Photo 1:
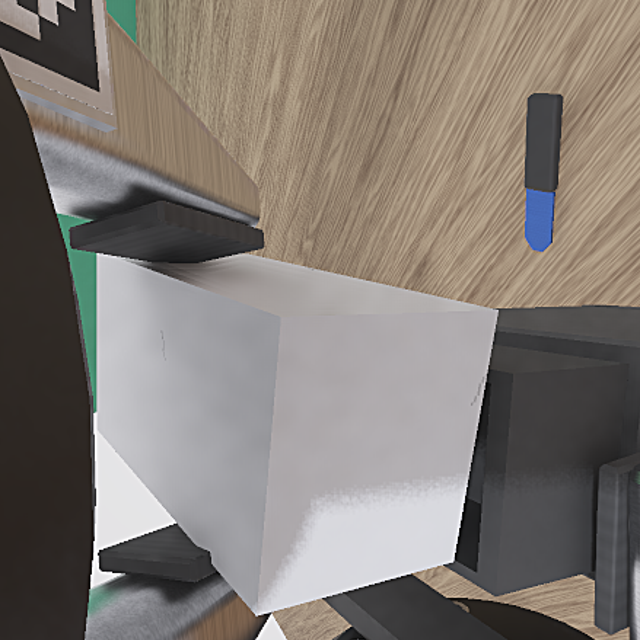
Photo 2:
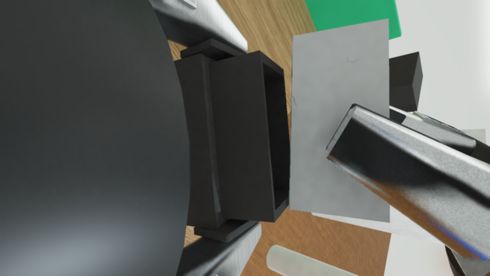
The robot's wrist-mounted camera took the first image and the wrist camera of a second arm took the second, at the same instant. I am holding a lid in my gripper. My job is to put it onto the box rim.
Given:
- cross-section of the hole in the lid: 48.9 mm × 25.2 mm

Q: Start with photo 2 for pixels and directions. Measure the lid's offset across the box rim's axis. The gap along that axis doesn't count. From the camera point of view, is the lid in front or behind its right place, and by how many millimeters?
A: Behind, 8.1 mm
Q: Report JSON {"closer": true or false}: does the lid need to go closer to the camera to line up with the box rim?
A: {"closer": true}
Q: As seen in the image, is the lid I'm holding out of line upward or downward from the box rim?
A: upward
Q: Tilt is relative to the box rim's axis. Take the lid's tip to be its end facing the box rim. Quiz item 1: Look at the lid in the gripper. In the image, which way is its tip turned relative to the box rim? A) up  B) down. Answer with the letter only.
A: A
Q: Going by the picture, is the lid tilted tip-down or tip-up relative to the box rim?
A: tip-up
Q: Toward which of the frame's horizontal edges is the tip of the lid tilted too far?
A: Toward the top edge
